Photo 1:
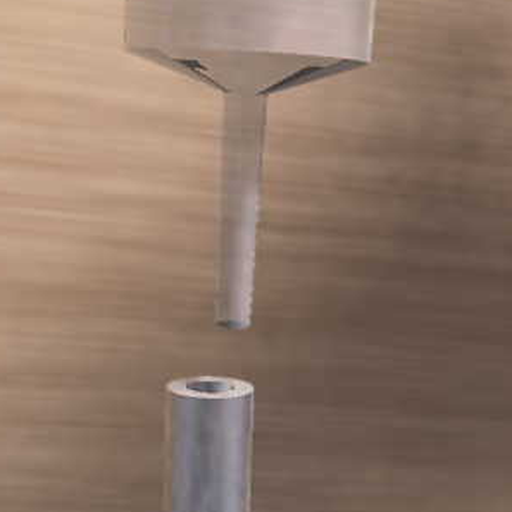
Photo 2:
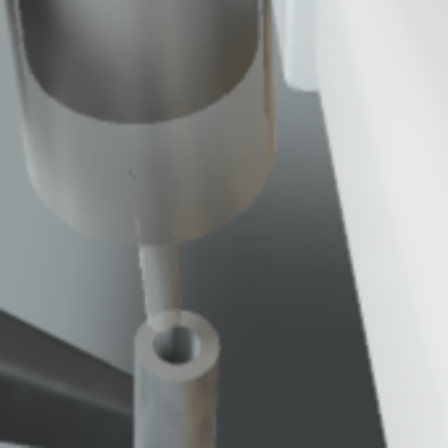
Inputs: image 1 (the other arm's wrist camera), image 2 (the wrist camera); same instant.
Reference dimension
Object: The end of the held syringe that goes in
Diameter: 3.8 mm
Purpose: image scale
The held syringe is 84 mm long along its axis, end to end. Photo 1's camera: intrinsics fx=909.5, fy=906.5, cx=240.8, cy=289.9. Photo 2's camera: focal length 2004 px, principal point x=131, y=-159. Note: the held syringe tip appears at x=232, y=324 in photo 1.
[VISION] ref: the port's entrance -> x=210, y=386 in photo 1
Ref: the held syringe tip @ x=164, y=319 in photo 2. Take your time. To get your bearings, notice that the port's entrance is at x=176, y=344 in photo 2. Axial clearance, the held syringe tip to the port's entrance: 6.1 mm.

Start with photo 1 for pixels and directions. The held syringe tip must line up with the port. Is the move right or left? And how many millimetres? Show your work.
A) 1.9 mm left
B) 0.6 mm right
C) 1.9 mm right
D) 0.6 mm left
Tip at x=232, y=324, port at x=210, y=386
Gap along the axis ≈ 6.1 mm
Pushed straight in, it lands at x=230, y=389
Its miss has a component of 20.3 px right
Scale that way ≈ 10.77 px/mm
Offset = 20.3 / 10.77 = 1.9 mm
Answer: A
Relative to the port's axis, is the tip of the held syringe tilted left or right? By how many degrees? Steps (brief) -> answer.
Tip at x=232, y=324
20 mm back along its center line: x=244, y=102
If it were straight, that would be at x=240, y=102
The difference has a component of 3.9 px right
At about 11.39 px/mm, that's 3.9 / 11.39 = 0.3 mm
Its tail end leans asin(0.3 / 20) = 1° that way, so its tip points left
Answer: 1° left
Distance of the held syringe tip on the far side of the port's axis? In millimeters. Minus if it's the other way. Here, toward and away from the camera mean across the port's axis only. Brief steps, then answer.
Photo 1: tip at x=232, y=324, port at x=210, y=386
Photo 2: tip at x=164, y=319, port at x=176, y=344
Let g be the gap along the axis, d the offset away from photo 1's camera, and s the offset to the right in photo 1
s ≈ 1.9 mm
In photo 1 it looks 5.7 mm out along the axis: 0.97 g + 0.25 d = 5.7
In photo 2 it looks -1.2 mm across the axis (right is positive): 0.97 d - 0.24 s = -1.2
Solving: g = 6.1 mm, d = -0.8 mm
Answer: -0.8
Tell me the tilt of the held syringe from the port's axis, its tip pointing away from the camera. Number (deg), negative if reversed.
3
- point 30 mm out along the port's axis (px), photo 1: x=220, y=58
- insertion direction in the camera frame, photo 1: [-0.04, 0.99, 0.14]
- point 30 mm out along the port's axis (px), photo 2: x=181, y=132
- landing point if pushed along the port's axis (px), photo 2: x=163, y=358
